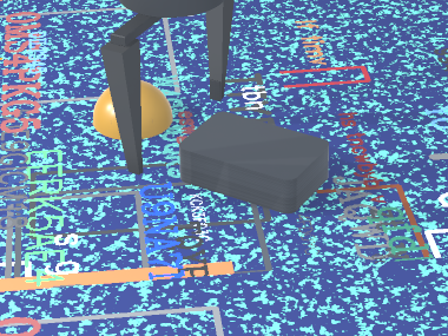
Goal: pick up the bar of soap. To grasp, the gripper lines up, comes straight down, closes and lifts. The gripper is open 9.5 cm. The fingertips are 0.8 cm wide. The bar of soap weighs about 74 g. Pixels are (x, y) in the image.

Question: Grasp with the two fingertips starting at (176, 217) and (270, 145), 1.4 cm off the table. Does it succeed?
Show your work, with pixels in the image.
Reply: Way in: a finger hits the bar of soap at (276, 133).
Answer: No.
